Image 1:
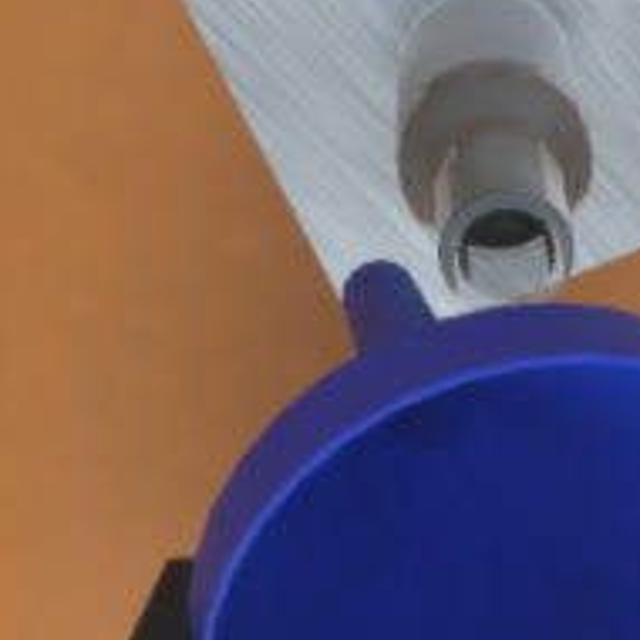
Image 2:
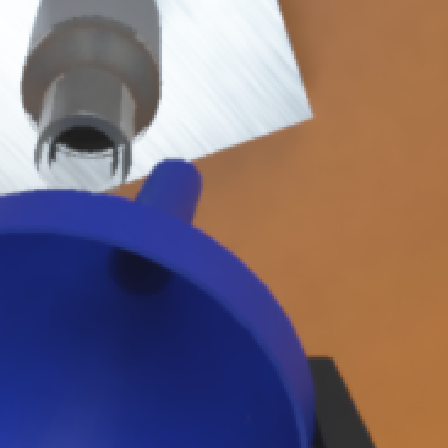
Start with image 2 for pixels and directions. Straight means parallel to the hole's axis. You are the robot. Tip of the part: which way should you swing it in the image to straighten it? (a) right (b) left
b
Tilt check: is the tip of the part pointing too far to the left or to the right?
right
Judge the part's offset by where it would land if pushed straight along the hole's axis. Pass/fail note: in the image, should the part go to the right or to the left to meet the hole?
To the left
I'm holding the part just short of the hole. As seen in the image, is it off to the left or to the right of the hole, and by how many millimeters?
To the right, 17.0 mm
